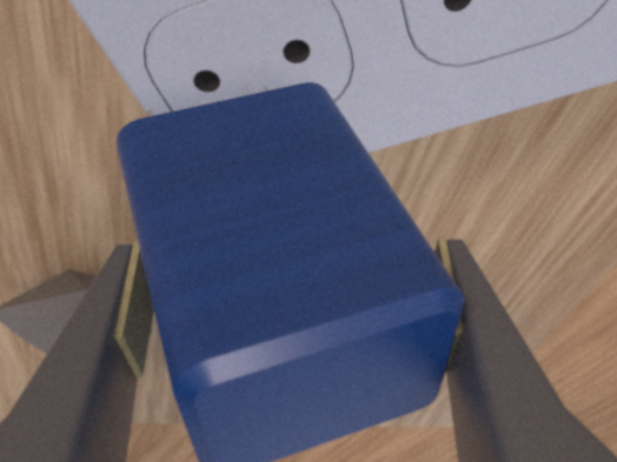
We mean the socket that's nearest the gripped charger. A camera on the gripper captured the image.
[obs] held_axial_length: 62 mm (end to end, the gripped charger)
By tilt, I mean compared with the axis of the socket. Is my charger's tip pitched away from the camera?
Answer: Yes.
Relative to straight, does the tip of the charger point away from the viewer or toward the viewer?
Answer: away
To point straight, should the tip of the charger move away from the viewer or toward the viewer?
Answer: toward
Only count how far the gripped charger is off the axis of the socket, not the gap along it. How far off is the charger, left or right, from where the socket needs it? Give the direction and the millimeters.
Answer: 7.9 mm left
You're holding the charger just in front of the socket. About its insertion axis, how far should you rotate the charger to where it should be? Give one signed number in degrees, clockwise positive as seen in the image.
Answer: -18°
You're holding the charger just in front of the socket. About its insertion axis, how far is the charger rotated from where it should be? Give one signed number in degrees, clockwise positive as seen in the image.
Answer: +18°
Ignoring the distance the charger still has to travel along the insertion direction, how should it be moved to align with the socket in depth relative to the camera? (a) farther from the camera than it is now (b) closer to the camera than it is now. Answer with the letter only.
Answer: a
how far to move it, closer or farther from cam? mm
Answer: farther, 1.3 mm
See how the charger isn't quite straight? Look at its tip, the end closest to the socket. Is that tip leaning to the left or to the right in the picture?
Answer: Left
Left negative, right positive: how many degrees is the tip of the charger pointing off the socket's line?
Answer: -15°
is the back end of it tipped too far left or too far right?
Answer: right
